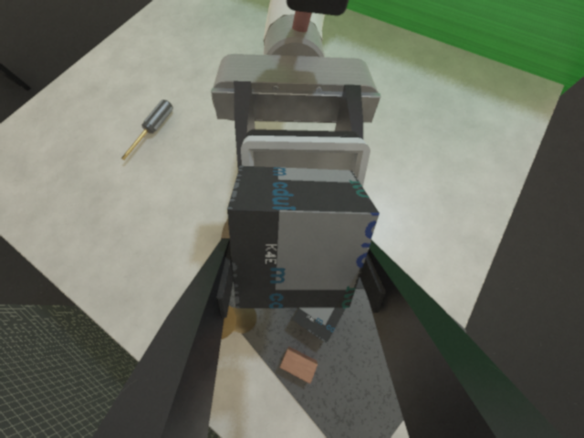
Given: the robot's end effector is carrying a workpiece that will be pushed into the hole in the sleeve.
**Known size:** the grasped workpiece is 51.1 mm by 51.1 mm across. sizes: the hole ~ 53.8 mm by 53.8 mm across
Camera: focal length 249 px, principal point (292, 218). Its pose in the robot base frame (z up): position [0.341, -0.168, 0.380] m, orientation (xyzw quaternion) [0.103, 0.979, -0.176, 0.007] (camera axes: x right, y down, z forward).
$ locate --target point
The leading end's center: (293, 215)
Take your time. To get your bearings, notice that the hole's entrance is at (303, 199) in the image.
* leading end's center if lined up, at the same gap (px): (305, 215)
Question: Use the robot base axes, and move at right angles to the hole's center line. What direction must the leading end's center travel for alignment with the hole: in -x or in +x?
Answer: -x
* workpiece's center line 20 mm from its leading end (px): (295, 239)
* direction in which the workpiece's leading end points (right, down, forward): [-0.06, -0.56, 0.83]
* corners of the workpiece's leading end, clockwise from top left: (239, 165), (352, 170), (333, 253), (244, 252)
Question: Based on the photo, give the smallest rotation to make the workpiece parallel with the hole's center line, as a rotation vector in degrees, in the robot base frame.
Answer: [0, 1, -1]
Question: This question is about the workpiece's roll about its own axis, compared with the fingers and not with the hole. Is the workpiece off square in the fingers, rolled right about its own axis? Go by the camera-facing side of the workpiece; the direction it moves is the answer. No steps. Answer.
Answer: yes
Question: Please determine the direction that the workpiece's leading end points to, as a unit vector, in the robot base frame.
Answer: [-0.08, -0.81, -0.58]
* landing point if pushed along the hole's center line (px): (291, 199)
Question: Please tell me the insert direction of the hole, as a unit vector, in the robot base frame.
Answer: [-0.10, -0.81, -0.58]
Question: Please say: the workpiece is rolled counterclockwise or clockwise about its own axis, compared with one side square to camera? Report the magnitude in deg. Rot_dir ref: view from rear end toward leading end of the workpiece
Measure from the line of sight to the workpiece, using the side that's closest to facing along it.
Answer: 10 degrees clockwise
